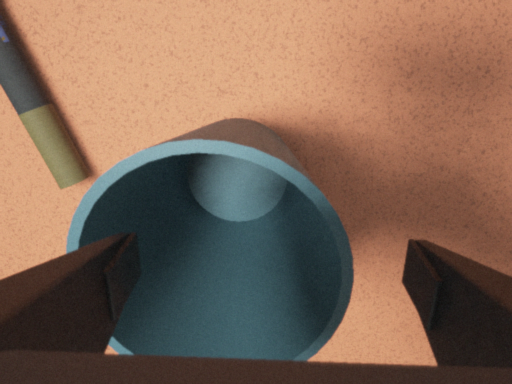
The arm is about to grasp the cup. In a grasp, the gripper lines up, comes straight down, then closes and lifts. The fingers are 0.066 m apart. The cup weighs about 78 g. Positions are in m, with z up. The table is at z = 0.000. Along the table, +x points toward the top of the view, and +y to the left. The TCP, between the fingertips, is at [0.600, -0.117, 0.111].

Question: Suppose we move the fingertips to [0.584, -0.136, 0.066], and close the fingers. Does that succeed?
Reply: Yes.

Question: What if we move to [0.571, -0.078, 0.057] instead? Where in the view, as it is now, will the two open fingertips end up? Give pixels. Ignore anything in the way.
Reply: [97, 246] and [255, 250]

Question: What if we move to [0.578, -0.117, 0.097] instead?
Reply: [162, 292] and [379, 298]

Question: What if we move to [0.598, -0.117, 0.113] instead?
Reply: [138, 263] and [405, 271]

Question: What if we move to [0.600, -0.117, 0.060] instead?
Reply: [183, 184] and [361, 187]
